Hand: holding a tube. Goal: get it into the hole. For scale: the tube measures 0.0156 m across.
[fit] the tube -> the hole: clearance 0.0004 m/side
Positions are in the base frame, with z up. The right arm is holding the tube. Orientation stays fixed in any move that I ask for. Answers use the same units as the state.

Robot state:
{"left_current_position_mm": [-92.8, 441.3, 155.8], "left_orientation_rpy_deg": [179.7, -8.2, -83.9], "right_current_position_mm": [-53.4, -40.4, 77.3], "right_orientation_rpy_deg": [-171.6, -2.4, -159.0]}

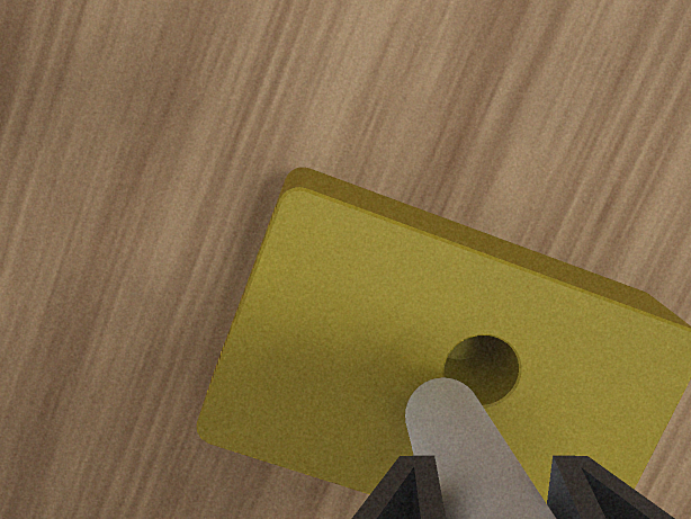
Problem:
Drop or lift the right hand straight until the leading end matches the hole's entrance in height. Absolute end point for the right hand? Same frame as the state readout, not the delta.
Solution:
[-53.4, -40.4, 68.9]
